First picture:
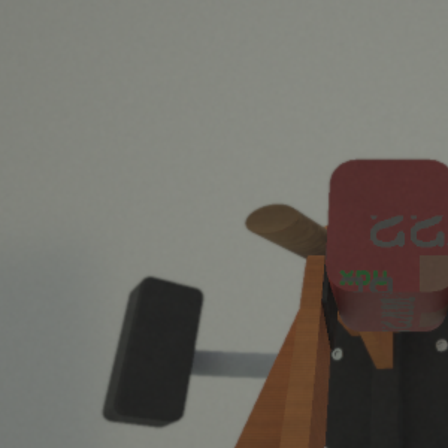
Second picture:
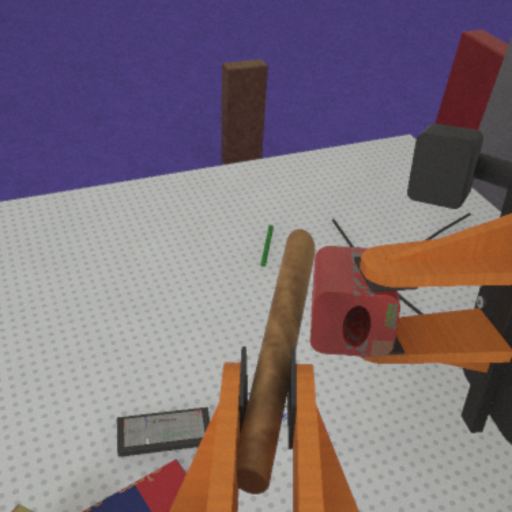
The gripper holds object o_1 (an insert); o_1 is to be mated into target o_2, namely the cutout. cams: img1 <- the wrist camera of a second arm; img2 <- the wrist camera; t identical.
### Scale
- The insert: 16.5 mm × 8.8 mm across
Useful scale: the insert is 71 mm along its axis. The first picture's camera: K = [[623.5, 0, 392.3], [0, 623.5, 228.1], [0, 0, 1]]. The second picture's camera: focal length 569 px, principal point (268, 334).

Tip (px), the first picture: (270, 218)
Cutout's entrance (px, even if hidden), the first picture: (392, 278)
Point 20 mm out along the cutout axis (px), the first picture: (392, 301)
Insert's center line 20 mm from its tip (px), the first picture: (303, 237)
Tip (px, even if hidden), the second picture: (300, 248)
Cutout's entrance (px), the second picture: (356, 326)
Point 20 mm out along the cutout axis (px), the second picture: (359, 364)
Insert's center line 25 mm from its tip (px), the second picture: (285, 316)
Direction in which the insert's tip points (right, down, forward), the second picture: [0.19, -0.81, 0.55]
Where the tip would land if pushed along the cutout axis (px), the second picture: (301, 233)
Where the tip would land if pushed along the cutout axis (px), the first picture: (264, 204)
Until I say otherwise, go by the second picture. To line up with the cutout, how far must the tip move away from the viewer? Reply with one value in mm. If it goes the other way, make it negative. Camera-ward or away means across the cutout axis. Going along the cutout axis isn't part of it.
35.0
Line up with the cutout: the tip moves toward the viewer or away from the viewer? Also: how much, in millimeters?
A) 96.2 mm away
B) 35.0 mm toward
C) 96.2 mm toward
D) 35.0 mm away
D
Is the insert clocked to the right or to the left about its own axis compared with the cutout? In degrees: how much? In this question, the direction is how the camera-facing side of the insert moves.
0 degrees
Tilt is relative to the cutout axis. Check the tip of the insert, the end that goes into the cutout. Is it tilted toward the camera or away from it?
Toward the camera
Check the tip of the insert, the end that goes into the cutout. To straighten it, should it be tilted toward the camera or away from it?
Away from it
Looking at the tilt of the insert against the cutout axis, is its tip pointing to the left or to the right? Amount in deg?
8 degrees right
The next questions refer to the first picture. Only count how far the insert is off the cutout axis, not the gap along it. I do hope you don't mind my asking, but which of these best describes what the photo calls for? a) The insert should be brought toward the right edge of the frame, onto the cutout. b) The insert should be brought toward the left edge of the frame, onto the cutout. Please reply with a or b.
a
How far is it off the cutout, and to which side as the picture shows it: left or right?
26.6 mm to the left
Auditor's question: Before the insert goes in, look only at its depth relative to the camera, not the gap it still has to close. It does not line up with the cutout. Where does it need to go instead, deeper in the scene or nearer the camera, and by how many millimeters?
Nearer the camera, 28.5 mm
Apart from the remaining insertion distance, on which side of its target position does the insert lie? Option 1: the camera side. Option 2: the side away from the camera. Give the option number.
2
